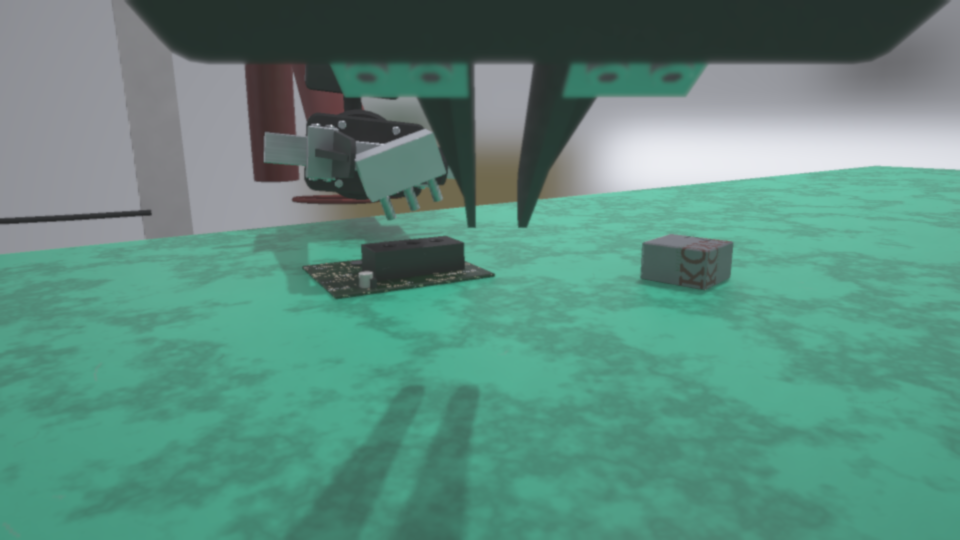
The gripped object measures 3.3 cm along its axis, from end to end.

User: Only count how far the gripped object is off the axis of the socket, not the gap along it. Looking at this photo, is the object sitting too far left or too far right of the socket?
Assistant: It's sitting too far right.

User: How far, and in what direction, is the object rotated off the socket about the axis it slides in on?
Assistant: 9.6 degrees clockwise

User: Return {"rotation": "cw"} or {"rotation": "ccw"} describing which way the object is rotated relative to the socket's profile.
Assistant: {"rotation": "cw"}

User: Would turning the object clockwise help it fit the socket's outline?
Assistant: No.

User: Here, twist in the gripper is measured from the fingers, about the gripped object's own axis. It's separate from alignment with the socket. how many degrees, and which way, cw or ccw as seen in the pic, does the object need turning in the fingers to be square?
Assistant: 3.4° cw

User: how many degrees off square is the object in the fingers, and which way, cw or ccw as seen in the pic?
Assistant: 3.4° ccw

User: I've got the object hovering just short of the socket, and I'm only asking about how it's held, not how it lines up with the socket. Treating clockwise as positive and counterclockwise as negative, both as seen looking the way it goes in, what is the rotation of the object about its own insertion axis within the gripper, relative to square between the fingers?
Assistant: -3.4°

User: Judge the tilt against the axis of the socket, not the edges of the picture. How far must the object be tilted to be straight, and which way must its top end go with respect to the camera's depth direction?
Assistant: 11.2 degrees, top end away from the camera

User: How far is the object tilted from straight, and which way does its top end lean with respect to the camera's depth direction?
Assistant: 11.2 degrees, top end toward the camera

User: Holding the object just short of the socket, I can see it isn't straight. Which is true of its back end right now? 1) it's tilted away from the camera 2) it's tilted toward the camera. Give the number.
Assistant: 2

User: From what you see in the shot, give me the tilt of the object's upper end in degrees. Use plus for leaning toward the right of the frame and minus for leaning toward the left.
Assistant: -16.9°
